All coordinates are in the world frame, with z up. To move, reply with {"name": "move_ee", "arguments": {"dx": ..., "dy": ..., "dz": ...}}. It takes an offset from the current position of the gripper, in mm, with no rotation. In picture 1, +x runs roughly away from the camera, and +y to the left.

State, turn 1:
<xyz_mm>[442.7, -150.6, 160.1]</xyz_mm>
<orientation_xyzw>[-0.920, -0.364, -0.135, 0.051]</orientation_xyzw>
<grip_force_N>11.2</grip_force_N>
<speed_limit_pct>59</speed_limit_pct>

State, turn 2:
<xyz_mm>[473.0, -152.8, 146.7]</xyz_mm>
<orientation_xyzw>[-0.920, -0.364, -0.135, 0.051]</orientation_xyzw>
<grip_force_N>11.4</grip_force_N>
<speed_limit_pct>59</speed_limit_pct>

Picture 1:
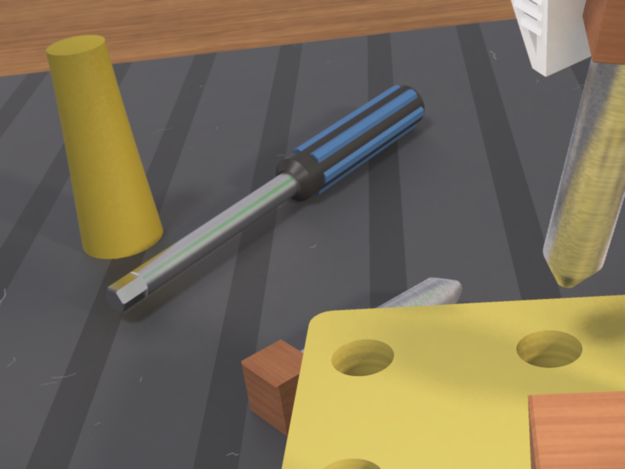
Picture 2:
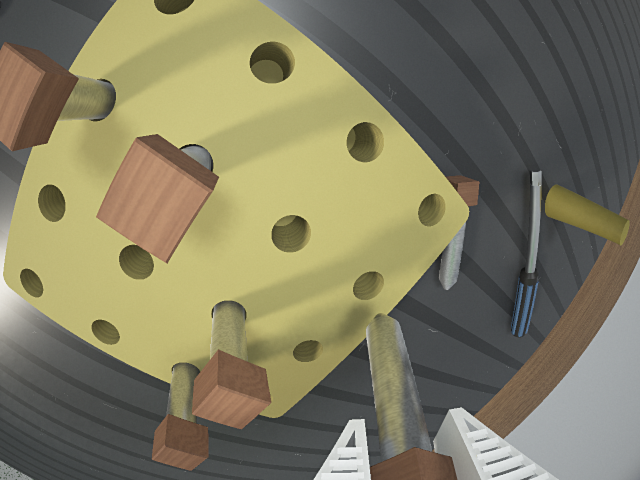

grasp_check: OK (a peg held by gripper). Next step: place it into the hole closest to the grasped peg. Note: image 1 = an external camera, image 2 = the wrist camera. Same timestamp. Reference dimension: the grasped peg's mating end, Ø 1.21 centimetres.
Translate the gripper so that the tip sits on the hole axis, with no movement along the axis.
{"name": "move_ee", "arguments": {"dx": -1.2, "dy": 3.9, "dz": 0.0}}
